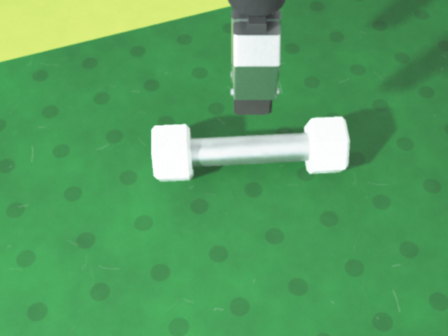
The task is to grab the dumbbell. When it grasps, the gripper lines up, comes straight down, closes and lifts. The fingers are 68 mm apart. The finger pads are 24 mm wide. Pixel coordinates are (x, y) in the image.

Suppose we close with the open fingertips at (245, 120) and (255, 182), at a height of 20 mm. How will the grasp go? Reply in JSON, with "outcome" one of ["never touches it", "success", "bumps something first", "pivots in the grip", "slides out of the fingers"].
{"outcome": "success"}
